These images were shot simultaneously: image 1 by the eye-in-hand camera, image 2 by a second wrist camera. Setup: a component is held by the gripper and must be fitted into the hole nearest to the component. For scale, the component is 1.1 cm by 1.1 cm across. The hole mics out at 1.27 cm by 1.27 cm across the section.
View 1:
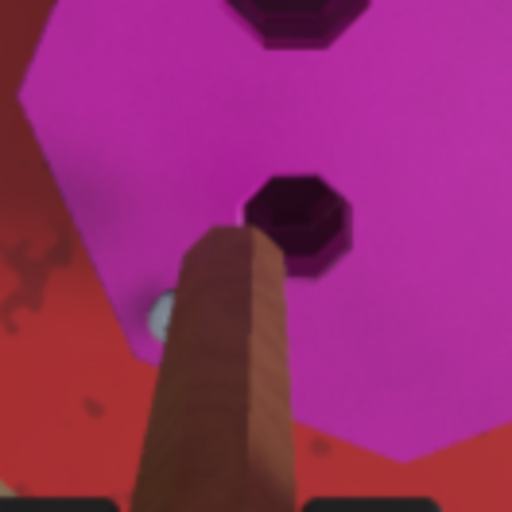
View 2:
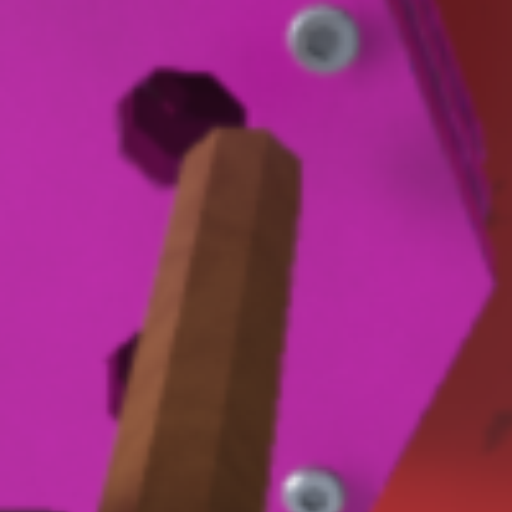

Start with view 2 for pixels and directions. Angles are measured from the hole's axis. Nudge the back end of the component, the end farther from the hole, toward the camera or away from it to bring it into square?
Toward the camera
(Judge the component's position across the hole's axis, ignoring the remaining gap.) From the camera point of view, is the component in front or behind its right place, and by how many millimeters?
In front, 3 mm
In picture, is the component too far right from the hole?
Yes
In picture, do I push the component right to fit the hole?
No
